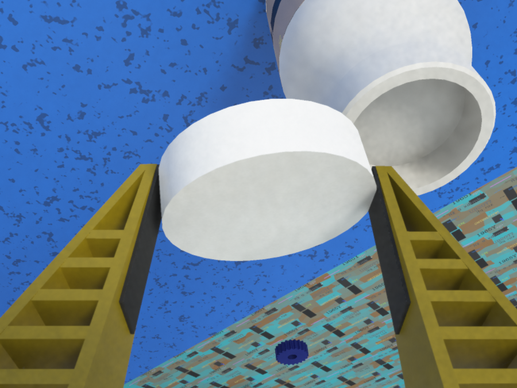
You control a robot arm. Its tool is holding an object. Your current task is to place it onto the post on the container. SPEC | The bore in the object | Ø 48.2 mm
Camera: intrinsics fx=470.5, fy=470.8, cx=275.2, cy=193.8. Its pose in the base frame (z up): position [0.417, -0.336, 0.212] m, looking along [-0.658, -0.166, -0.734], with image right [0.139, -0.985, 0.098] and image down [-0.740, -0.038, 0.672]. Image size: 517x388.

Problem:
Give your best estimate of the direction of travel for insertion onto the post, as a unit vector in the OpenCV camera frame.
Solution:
[-0.10, -0.67, 0.73]

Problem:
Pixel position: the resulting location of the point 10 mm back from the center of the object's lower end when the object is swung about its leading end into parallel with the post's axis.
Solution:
(265, 194)

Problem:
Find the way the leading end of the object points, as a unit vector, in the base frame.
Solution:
[0.27, 0.12, -0.95]

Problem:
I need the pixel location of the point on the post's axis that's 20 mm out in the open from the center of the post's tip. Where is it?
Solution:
(438, 186)

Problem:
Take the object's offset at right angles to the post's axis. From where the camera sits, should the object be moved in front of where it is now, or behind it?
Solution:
behind

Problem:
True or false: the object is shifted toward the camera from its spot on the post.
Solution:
True

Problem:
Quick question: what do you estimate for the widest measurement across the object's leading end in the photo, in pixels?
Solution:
204 px

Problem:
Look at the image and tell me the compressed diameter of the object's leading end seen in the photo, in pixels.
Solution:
114 px

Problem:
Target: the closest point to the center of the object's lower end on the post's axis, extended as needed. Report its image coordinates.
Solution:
(425, 163)

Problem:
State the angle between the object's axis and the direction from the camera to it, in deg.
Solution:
56°

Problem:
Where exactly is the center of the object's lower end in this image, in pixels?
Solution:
(262, 168)

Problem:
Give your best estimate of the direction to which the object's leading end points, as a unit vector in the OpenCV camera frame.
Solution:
[-0.18, -0.85, 0.50]

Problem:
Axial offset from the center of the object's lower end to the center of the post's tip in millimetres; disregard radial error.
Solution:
10.6 mm

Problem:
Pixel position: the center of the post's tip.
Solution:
(413, 140)

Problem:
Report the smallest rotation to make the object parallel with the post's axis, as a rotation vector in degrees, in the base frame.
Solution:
[-7, 16, 0]

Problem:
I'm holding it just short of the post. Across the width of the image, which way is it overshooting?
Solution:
To the left.

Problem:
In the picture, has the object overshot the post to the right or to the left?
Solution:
It has overshot to the left.

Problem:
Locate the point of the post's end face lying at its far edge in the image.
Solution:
(423, 193)

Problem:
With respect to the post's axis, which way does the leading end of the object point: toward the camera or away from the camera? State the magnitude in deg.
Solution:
Toward, 17°

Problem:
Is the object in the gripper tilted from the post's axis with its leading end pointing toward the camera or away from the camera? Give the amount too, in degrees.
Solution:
Toward, 17°
